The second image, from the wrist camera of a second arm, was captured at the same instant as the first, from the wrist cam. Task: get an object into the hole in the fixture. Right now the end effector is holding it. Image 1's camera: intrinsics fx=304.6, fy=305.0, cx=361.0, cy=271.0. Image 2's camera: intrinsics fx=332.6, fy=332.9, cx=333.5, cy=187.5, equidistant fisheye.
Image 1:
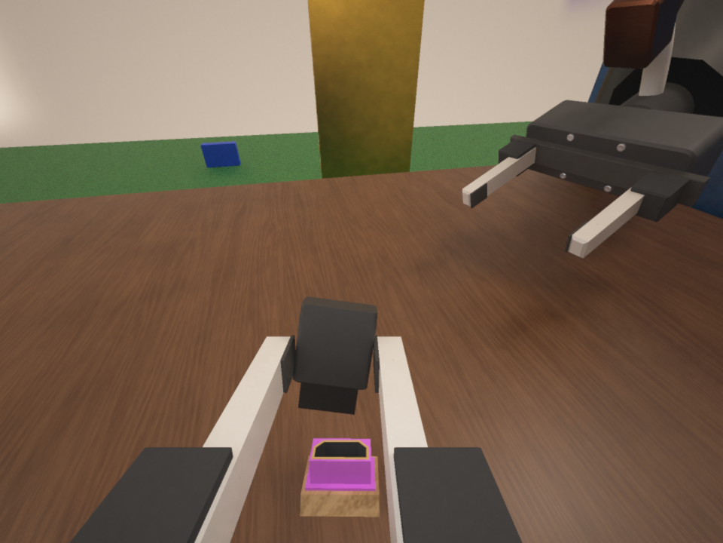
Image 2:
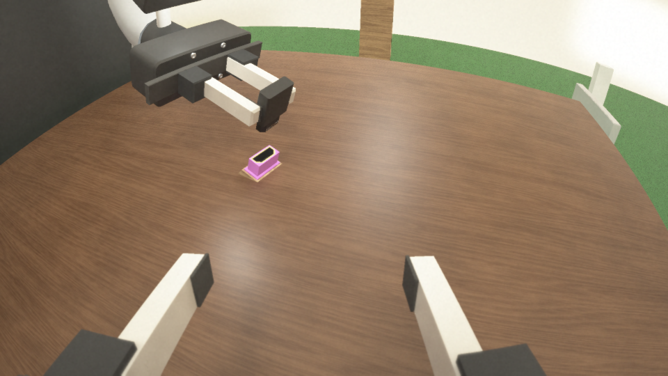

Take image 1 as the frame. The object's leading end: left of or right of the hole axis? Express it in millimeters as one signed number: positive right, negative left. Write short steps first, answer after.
Tip at (327, 405), hole at (341, 449)
Gap along the axis ≈ 27.9 mm
Pushed straight in, it lands at (329, 460)
Its miss has a component of 12.1 px left
Scale that way ≈ 2.29 px/mm
Offset = 12.1 / 2.29 = 5.3 mm
=> -5.3
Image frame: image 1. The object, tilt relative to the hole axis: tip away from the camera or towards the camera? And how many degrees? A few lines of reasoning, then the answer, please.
Tip at (327, 405)
30 mm back along its center line: (336, 336)
If it were straight, that would be at (324, 339)
The difference has a component of 3.4 px away from the camera
At about 1.26 px/mm, that's 3.4 / 1.26 = 2.7 mm
Its back end leans asin(2.7 / 30) = 5° that way, so its tip points towards the camera
=> 5 degrees towards
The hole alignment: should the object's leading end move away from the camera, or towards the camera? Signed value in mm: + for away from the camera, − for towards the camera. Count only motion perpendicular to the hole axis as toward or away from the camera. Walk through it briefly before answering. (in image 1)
Image 1: tip at (327, 405), hole at (341, 449)
Image 2: tip at (268, 125), hole at (264, 155)
Let g be the gap along the axis, d the offset away from image 1's camera, and s the offset to the right in image 1
s ≈ -5.3 mm
In image 1 it looks 15.6 mm out along the axis: 0.69 g + 0.72 d + 0.02 s = 15.6
In image 2 it looks 25.0 mm out along the axis: 0.72 g - 0.32 d - 0.61 s = 25.0
Solving: g = 28.0 mm, d = -5.0 mm
=> 5.0
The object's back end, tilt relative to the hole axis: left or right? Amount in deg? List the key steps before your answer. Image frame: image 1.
Tip at (327, 405)
30 mm back along its center line: (336, 336)
If it were straight, that would be at (324, 339)
The difference has a component of 11.6 px right
At about 2.62 px/mm, that's 11.6 / 2.62 = 4.4 mm
Its back end leans asin(4.4 / 30) = 8° that way, so its tip points left
=> 8 degrees right
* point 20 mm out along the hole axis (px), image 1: (340, 412)
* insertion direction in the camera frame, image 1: [0.00, 0.96, 0.28]
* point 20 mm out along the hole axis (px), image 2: (268, 138)
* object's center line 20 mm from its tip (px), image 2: (272, 108)
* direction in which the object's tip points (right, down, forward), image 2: [-0.30, 0.50, 0.81]
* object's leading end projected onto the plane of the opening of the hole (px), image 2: (263, 149)
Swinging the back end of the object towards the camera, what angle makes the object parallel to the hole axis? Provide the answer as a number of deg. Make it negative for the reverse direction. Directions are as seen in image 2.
-10
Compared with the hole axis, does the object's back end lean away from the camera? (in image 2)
no
